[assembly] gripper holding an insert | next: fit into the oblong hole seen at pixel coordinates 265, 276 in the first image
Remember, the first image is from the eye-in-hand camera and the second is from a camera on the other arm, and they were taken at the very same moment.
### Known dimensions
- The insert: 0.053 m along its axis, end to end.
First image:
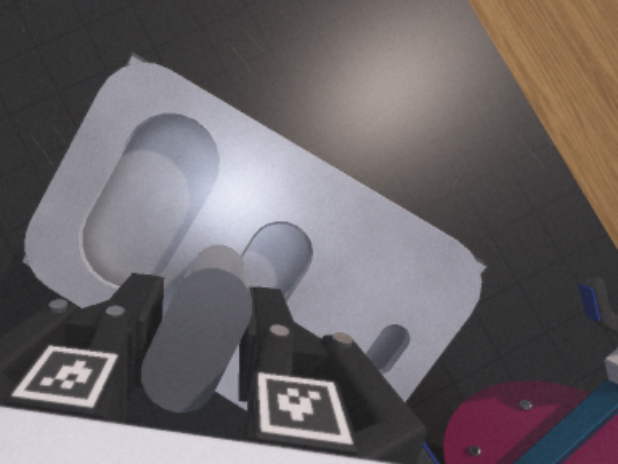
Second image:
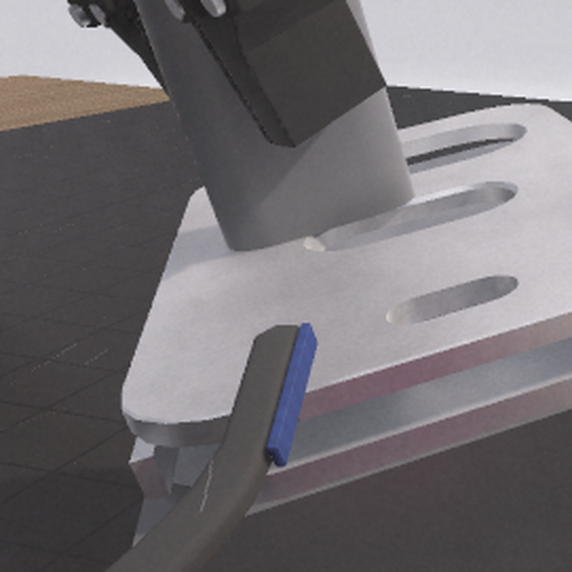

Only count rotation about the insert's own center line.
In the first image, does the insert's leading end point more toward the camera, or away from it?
away

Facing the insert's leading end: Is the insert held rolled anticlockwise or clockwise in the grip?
anticlockwise
